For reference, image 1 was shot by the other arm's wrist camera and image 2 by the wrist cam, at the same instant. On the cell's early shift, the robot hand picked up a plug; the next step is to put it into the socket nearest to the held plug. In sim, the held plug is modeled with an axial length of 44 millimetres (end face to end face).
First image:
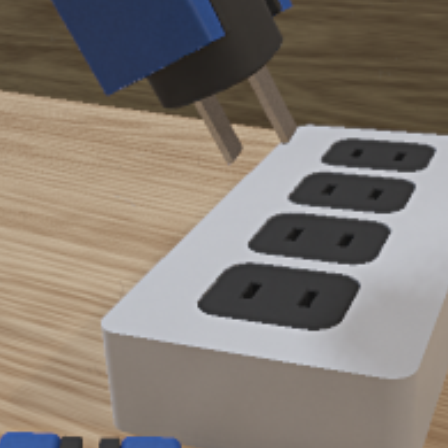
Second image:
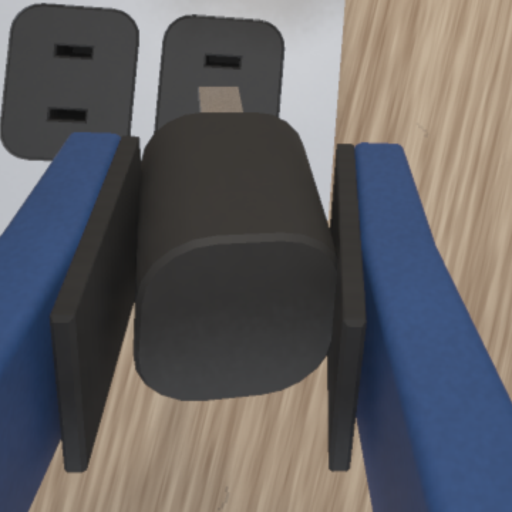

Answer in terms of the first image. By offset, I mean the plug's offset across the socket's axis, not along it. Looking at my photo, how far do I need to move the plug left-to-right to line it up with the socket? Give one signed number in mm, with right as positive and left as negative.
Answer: +2 mm

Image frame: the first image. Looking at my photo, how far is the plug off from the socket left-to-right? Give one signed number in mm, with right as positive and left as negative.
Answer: -2 mm

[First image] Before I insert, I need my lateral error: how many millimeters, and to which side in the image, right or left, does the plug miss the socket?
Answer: 2 mm, left

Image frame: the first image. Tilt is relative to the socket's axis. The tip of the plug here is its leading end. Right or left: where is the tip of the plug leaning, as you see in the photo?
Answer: right

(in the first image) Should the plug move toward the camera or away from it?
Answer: toward
